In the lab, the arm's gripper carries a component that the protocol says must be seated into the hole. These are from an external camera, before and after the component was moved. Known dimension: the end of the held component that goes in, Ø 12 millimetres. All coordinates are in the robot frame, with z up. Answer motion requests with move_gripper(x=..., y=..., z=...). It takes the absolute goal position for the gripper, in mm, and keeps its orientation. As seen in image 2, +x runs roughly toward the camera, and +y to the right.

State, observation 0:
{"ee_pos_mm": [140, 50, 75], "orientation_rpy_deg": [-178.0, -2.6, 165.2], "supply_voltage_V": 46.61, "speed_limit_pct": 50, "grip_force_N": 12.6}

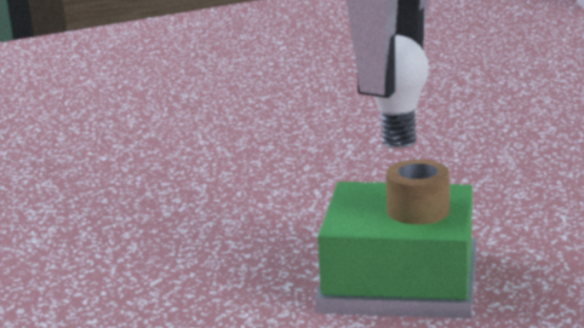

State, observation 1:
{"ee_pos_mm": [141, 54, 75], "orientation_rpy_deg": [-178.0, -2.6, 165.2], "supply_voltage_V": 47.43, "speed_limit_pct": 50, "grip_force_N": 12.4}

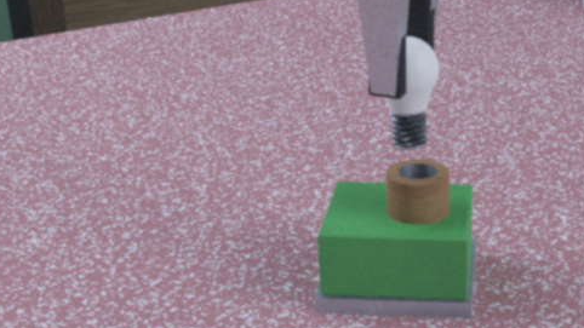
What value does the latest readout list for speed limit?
50%
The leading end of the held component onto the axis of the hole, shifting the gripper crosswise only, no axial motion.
move_gripper(x=139, y=56, z=75)
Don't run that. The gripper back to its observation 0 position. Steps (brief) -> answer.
Now at [141, 54, 75]
Move by [-1, -4, 0]
x: 141 - 1 = 140
y: 54 - 4 = 50
z: 75 + 0 = 75
=> move_gripper(x=140, y=50, z=75)
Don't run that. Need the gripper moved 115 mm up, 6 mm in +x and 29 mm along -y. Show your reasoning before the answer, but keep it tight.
Now at [141, 54, 75]
Move by [6, -29, 115]
x: 141 + 6 = 147
y: 54 - 29 = 25
z: 75 + 115 = 190
=> move_gripper(x=147, y=25, z=190)
